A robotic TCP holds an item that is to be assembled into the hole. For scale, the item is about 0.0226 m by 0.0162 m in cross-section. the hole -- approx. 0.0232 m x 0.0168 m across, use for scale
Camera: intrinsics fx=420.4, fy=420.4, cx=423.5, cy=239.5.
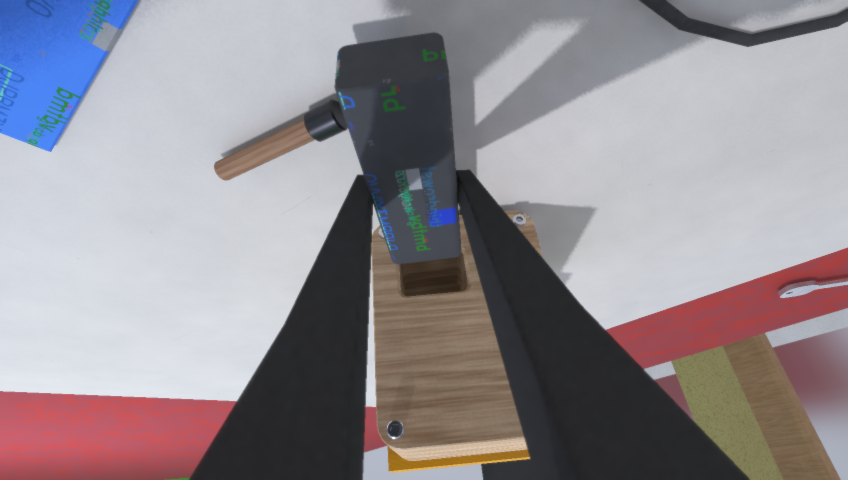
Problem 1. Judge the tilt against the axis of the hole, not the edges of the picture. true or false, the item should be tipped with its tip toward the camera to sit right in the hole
false
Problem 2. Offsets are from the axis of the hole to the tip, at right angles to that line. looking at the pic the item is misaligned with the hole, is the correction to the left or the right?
to the right
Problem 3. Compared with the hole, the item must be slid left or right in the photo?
Right
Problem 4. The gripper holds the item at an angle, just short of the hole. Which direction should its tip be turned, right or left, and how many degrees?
Left, 4 degrees
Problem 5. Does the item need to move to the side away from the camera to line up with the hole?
No
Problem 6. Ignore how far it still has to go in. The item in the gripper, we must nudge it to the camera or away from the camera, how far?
To the camera, 5 mm.
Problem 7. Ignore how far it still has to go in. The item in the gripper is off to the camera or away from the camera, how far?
Away from the camera, 5 mm.
